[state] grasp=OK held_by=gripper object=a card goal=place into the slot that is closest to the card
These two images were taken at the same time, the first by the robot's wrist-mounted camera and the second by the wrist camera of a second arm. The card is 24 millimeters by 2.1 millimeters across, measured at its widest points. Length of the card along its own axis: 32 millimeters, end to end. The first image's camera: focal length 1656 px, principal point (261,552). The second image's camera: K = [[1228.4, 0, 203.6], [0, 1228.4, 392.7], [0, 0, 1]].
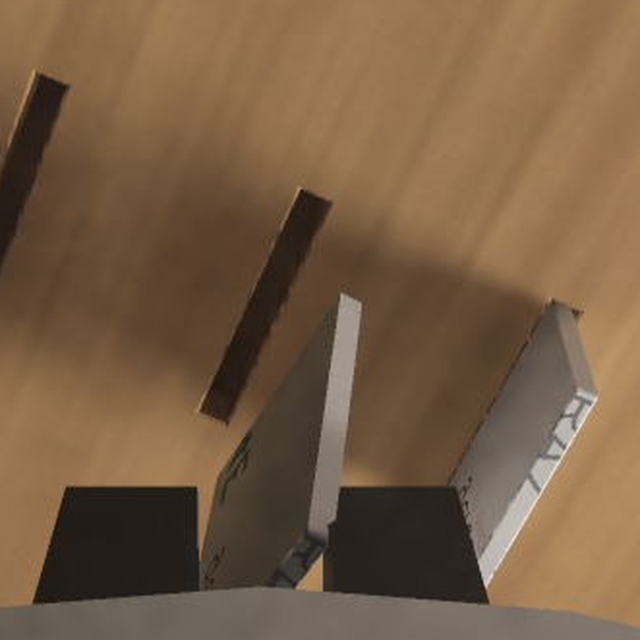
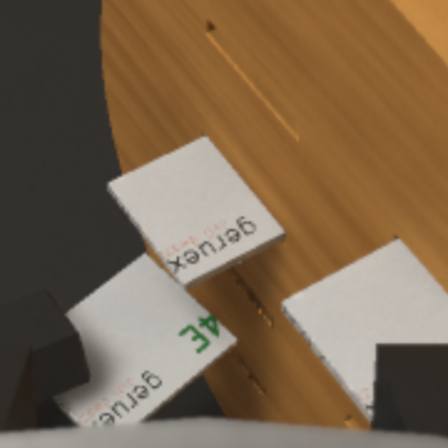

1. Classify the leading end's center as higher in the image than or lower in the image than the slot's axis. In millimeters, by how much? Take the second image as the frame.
0 mm
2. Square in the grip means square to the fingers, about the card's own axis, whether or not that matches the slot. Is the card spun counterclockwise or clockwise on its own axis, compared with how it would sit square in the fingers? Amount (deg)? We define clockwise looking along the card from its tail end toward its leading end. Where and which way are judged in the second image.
28° clockwise
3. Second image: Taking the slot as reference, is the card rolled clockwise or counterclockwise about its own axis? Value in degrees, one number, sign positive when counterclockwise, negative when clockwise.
-5
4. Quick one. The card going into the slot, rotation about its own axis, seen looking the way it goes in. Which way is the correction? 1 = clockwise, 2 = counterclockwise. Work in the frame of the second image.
2
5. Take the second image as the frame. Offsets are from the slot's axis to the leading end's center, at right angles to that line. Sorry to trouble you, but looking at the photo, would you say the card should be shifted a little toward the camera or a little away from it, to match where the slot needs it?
away
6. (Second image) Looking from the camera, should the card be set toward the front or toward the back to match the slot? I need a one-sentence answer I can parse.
It should be set toward the back.
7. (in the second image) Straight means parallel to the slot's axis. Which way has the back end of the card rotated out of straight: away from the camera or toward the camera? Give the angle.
Toward the camera, 7°
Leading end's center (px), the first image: (286,393)
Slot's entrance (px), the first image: (261,311)
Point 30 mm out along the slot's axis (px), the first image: (242,446)
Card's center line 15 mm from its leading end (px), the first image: (268,496)
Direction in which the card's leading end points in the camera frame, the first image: [0.11, -0.65, 0.75]
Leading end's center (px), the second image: (190,298)
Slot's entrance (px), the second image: (235,275)
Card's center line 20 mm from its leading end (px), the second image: (109,363)
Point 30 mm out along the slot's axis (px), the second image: (97,347)
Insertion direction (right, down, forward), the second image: [0.84, -0.46, 0.28]
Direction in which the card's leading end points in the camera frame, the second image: [0.71, -0.60, 0.38]
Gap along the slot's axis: 11 mm
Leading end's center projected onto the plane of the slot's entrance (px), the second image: (242,271)
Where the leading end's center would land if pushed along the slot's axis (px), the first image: (291,345)
